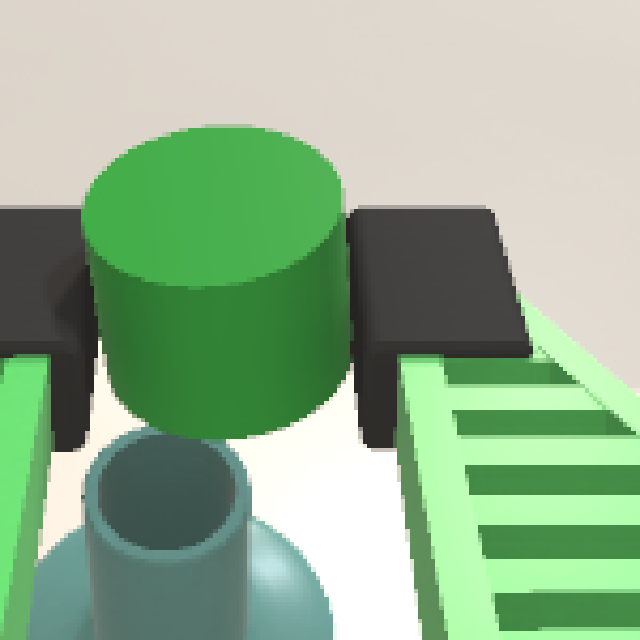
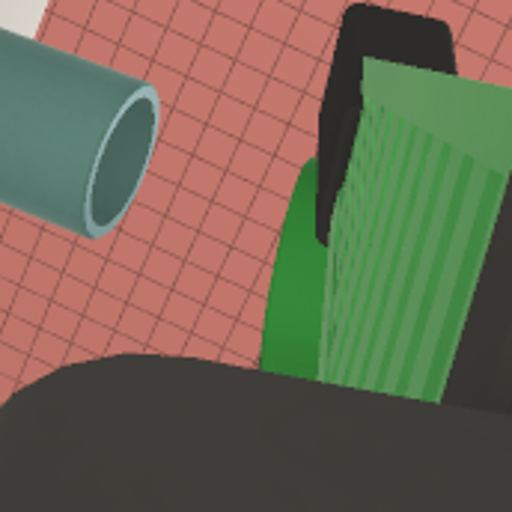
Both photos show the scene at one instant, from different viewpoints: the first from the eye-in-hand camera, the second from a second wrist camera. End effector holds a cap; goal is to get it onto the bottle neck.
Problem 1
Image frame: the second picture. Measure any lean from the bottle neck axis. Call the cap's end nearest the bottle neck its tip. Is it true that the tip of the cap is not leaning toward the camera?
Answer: No

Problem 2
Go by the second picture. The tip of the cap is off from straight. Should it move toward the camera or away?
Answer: away

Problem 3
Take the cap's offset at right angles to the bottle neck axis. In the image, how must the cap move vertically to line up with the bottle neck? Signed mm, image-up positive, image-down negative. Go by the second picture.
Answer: +3.2 mm

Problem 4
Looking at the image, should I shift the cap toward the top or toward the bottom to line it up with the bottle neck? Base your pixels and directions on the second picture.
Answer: Shift it toward the top of the image.

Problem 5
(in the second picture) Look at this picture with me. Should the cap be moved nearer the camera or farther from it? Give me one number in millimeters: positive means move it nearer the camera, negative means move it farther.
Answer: +4.0 mm

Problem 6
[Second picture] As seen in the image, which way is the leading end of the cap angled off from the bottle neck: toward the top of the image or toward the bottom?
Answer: bottom

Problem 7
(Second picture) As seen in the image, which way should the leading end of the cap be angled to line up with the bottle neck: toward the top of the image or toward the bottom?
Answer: top

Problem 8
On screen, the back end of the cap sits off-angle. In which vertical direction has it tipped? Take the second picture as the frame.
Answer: Up
